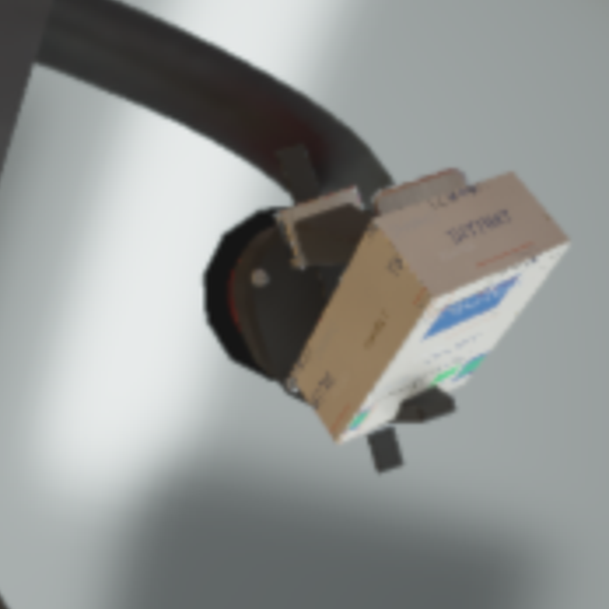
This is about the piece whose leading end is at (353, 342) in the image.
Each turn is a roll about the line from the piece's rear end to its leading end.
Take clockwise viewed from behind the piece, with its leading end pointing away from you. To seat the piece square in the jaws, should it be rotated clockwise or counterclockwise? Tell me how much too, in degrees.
32° counterclockwise

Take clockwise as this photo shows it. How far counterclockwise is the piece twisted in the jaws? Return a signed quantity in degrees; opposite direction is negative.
32
